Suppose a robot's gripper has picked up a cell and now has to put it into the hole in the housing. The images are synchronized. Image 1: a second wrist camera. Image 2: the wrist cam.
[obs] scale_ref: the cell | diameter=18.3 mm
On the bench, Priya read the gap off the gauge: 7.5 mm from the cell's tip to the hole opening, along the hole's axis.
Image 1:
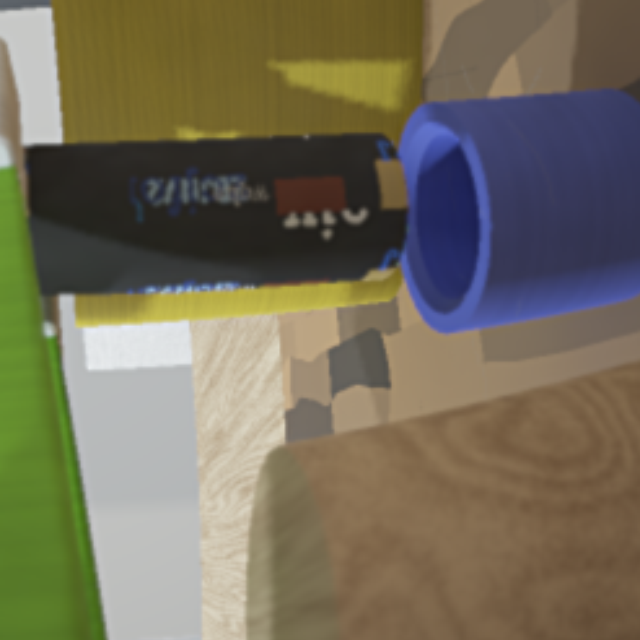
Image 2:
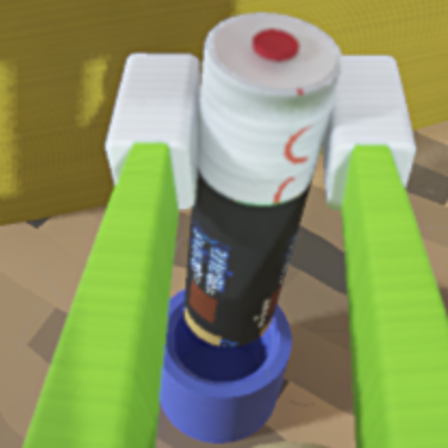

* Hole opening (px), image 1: (436, 218)
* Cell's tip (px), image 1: (380, 205)
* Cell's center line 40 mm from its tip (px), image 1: (67, 219)
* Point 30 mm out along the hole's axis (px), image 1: (212, 239)
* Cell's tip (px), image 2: (228, 308)
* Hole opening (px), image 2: (222, 335)
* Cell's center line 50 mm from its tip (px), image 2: (260, 131)
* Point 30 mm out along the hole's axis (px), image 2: (229, 254)
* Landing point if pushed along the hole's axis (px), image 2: (227, 326)
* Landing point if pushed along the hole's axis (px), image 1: (431, 200)
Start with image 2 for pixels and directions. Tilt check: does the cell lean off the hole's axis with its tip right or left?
Left
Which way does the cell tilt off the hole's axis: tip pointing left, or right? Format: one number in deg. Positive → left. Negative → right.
3
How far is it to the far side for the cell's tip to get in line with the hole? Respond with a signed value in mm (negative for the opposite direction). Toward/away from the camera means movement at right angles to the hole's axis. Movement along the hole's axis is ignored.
-2
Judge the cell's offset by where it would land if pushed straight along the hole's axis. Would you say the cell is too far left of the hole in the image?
No
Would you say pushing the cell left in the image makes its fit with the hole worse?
No
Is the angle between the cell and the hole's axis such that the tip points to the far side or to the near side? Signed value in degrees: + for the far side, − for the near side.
0
